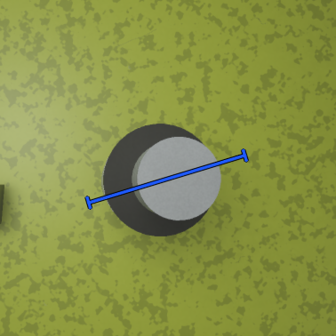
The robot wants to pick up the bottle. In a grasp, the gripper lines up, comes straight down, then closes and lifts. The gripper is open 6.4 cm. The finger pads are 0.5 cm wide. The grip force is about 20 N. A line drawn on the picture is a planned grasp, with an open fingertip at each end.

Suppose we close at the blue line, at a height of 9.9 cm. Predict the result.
It's held firmly, and lifts cleanly.
